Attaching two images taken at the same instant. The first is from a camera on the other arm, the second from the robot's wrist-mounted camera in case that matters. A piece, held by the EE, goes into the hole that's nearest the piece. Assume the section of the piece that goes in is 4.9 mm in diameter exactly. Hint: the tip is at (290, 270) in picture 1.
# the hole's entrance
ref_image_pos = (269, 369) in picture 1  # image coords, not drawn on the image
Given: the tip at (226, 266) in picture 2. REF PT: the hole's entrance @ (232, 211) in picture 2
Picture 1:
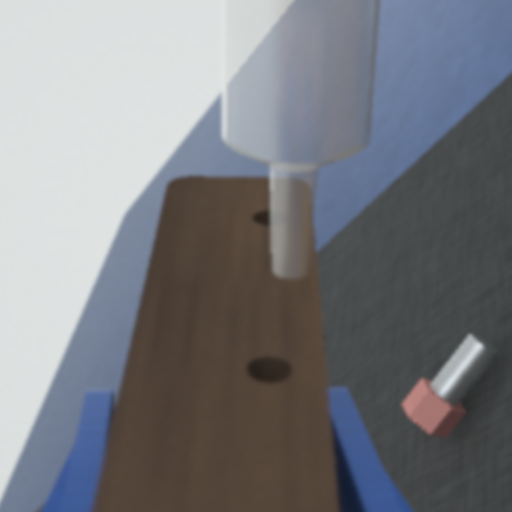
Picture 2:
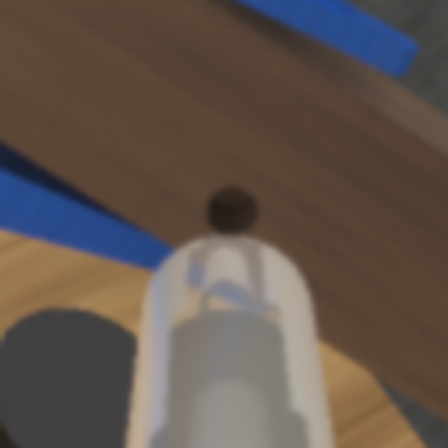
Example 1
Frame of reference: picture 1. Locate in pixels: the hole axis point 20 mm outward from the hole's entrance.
(273, 213)
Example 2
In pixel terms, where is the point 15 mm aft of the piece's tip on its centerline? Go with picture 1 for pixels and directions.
(295, 142)
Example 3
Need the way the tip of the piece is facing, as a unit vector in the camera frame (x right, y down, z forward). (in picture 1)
[0.02, 0.89, 0.45]
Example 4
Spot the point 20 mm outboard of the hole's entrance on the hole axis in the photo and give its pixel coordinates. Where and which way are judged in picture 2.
(233, 267)
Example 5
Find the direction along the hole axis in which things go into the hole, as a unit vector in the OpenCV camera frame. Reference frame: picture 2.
[0.01, -0.27, 0.96]
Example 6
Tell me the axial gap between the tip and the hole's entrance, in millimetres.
12.9
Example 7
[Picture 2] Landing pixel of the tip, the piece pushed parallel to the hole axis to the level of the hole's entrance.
(225, 230)
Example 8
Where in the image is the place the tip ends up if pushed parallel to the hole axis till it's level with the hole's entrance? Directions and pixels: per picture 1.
(287, 367)
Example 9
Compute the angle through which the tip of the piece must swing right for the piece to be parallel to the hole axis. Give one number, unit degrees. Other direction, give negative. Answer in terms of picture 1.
0
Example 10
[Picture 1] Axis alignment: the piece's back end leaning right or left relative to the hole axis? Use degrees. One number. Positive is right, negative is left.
0
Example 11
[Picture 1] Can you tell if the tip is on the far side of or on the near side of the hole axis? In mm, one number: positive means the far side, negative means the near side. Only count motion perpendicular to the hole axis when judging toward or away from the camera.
0.6
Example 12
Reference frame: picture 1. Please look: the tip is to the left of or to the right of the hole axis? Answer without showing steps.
Right
